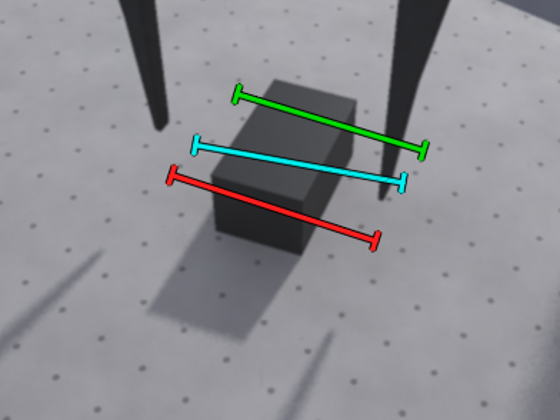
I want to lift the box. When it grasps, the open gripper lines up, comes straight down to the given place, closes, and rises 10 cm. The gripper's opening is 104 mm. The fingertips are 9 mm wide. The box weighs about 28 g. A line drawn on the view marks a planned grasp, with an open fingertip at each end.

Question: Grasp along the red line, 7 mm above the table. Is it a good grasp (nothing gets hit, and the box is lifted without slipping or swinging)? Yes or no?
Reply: Yes
